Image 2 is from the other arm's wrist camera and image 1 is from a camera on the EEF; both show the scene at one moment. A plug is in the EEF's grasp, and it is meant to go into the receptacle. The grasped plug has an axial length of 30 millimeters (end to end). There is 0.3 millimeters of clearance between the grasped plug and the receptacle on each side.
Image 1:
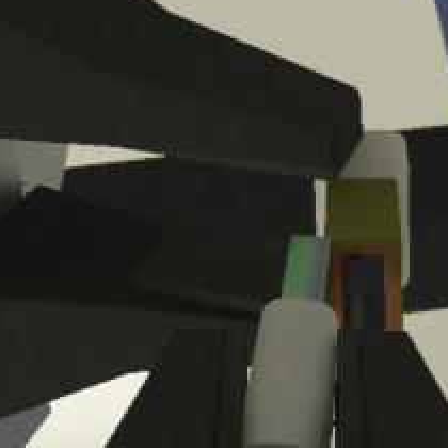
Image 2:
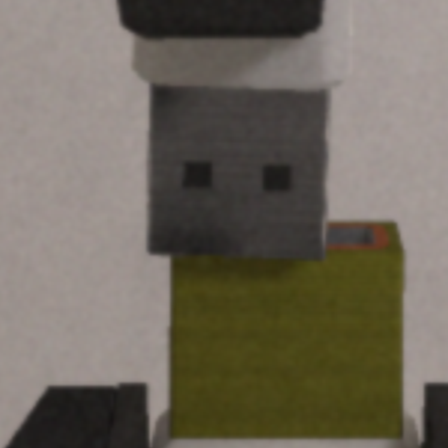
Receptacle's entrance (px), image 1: (364,300)
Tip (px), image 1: (310,279)
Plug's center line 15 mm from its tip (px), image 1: (296,374)
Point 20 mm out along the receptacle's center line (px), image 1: (366,431)
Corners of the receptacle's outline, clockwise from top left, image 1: (340,253), (385,253), (386,345), (343,345)
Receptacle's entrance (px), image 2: (287,236)
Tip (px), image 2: (238,248)
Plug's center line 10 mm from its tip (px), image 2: (241,104)
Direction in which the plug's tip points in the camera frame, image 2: [-0.03, 1.00, 0.07]
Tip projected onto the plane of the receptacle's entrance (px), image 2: (237,259)
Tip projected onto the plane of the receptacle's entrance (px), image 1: (310,275)

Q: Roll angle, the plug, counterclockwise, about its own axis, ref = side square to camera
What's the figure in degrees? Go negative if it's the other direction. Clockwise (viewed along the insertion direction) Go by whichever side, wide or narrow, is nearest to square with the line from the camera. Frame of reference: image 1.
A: 6.1

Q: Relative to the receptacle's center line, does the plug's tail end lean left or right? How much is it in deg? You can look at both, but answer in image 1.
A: Left, 3.4°

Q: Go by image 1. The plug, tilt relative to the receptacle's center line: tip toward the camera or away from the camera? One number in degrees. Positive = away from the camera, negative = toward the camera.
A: -1.2

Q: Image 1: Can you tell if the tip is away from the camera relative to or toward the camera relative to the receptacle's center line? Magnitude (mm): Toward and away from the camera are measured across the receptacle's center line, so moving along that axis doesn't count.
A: Toward, 3.1 mm

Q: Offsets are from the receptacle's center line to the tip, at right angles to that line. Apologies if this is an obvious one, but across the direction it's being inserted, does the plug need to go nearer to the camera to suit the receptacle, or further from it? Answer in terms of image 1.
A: further

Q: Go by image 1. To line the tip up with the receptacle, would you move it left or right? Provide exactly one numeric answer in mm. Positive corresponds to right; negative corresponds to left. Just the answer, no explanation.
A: 6.1

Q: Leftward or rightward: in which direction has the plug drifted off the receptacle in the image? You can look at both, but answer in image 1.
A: Leftward

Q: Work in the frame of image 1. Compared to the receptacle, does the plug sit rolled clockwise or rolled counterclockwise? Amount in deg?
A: Clockwise, 2.7°

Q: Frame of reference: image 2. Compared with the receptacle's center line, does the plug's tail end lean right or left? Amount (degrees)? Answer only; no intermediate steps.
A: Right, 1.0°

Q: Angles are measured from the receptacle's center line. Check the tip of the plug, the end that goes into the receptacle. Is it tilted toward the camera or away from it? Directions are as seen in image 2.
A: Away from it

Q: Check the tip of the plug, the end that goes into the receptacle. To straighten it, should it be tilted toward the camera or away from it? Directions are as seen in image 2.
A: Toward the camera
